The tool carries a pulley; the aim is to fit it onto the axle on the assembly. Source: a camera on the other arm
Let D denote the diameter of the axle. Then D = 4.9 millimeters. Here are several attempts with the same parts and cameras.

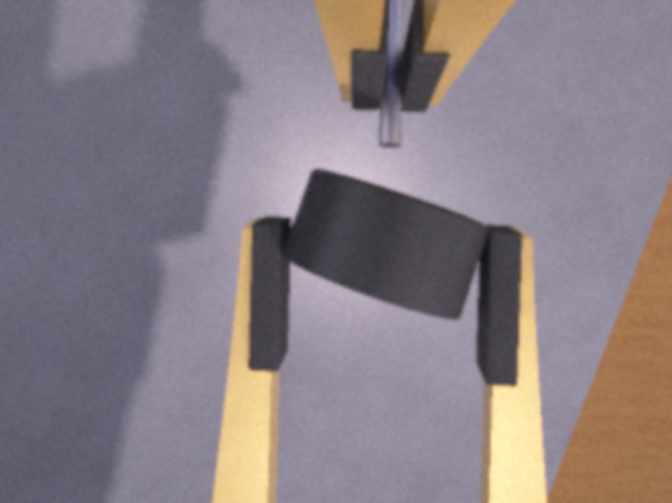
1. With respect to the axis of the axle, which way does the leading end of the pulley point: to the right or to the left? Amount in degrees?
Right, 17 deg
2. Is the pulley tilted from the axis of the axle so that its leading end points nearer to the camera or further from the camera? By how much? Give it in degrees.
Nearer, 7 deg
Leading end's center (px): [398, 197]
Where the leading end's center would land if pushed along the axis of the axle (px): [399, 147]
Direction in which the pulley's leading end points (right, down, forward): [0.32, -0.94, 0.08]
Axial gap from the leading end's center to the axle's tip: 11 mm

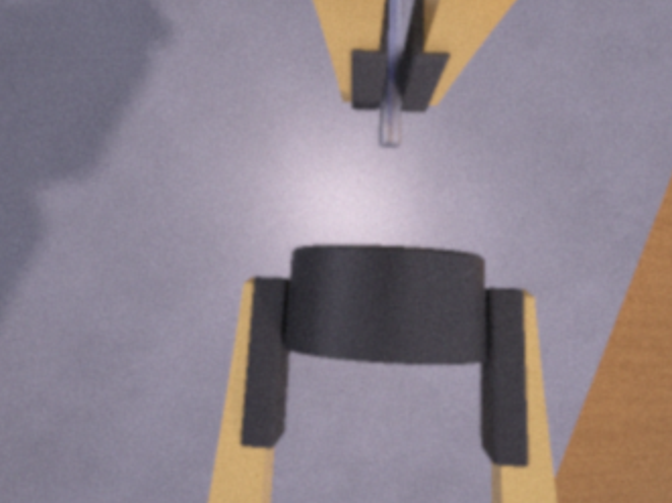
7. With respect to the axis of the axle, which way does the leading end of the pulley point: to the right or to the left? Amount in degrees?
0 deg
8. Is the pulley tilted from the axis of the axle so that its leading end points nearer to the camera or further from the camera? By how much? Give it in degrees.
0 deg
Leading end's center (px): [386, 253]
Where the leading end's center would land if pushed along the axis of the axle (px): [389, 145]
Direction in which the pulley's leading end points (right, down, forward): [0.05, -0.97, 0.23]
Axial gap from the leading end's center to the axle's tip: 24 mm

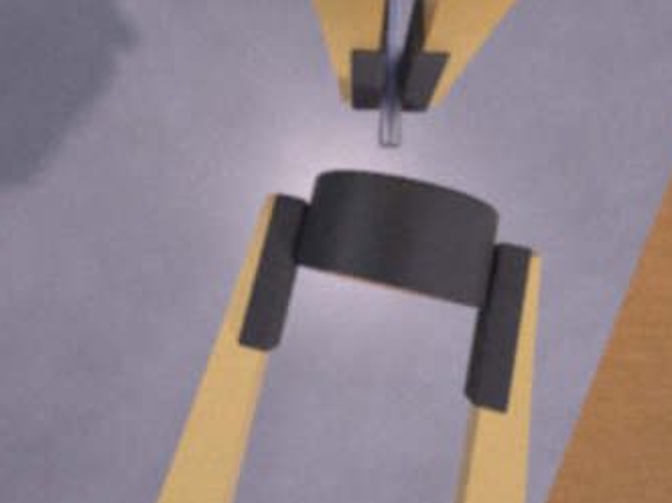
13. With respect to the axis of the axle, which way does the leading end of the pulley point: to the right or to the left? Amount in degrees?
Right, 10 deg
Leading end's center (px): [405, 195]
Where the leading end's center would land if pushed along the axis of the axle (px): [406, 147]
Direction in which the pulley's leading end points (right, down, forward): [0.23, -0.95, 0.21]
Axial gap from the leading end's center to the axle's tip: 11 mm

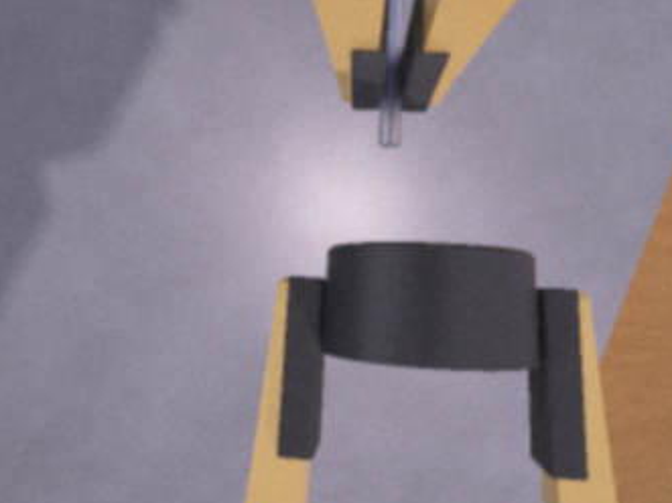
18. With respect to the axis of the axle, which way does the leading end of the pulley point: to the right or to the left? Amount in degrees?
0 deg
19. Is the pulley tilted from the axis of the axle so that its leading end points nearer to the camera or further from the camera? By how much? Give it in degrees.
0 deg
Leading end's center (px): [428, 251]
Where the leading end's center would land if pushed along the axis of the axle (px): [429, 138]
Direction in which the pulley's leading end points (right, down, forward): [0.05, -0.97, 0.23]
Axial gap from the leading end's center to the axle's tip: 24 mm

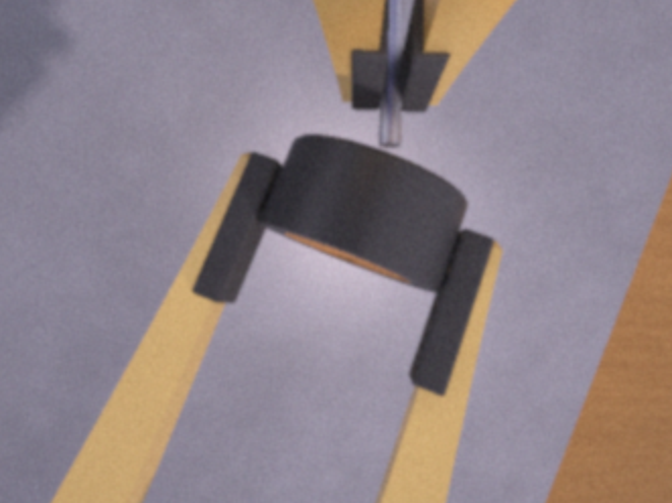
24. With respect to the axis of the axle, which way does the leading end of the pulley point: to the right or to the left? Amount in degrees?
Right, 18 deg
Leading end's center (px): [379, 172]
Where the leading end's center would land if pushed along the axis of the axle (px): [380, 144]
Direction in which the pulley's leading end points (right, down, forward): [0.36, -0.91, 0.21]
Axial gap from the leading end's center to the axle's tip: 6 mm

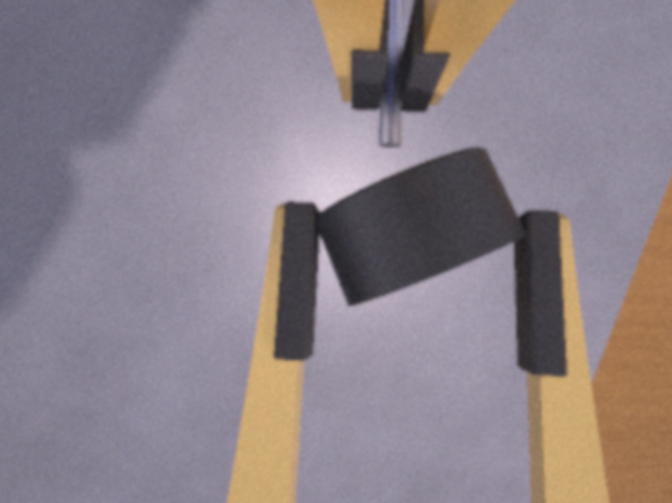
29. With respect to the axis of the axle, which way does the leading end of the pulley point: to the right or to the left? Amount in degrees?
Left, 24 deg
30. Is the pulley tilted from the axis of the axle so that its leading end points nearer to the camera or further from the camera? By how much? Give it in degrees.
Nearer, 4 deg
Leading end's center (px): [398, 184]
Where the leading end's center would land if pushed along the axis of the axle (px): [399, 146]
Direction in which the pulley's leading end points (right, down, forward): [-0.37, -0.91, 0.19]
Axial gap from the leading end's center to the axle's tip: 9 mm

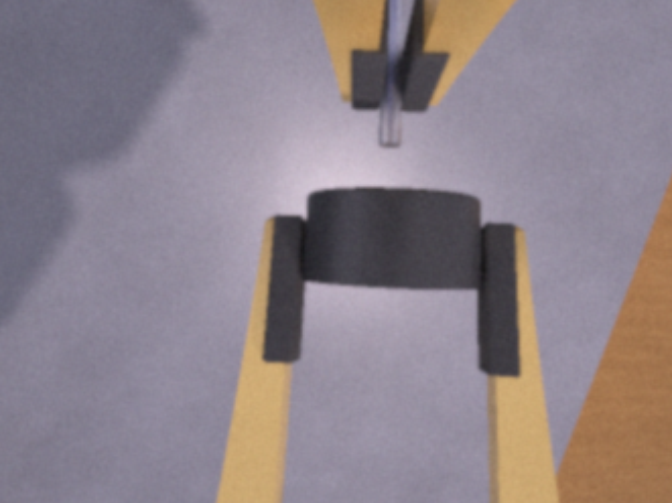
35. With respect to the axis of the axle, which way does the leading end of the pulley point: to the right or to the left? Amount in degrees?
0 deg
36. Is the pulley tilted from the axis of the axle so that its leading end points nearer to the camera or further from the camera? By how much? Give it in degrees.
Nearer, 4 deg
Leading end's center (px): [392, 197]
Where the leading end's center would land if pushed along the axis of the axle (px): [393, 156]
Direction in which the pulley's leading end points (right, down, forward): [0.04, -0.99, 0.16]
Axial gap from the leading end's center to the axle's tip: 10 mm

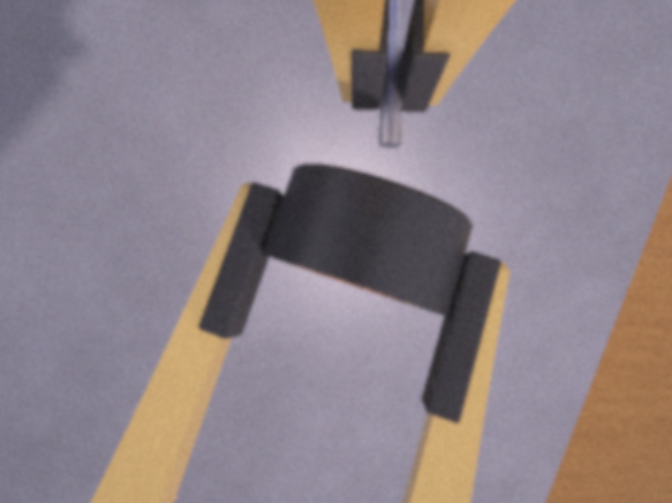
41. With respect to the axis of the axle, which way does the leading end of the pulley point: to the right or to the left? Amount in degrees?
Right, 16 deg
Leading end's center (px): [381, 196]
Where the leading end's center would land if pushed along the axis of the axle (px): [383, 145]
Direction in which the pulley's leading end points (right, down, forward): [0.31, -0.93, 0.21]
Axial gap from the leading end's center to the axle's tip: 12 mm
